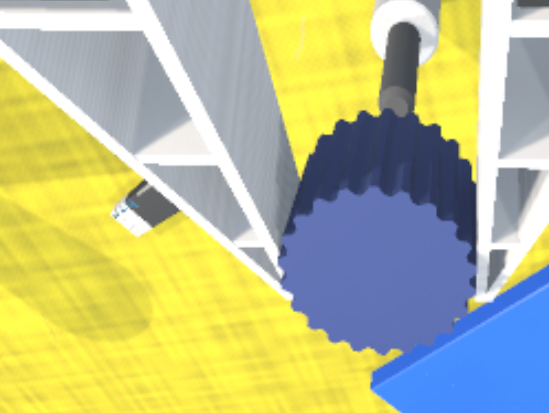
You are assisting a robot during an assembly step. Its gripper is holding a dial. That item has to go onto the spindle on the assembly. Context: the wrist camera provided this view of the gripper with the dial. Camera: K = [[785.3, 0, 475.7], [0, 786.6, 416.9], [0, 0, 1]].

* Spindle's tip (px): [396, 107]
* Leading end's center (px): [390, 193]
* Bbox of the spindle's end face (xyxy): [384, 96, 407, 118]
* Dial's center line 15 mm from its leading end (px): [383, 245]
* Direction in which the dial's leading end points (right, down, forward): [-0.01, -0.70, 0.72]
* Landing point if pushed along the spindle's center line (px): [399, 114]

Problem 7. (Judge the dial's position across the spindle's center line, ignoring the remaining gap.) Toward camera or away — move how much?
1.2 mm toward the camera.

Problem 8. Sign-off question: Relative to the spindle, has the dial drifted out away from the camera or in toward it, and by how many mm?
Out away from the camera, 1.2 mm

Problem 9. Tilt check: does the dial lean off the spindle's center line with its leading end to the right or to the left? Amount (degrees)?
1.0° right

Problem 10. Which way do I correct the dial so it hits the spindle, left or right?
left

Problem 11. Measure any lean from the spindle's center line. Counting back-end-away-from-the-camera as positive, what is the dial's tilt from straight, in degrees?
-4.5 degrees

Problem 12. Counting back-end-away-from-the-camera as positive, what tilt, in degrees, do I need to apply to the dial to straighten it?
4.5 degrees
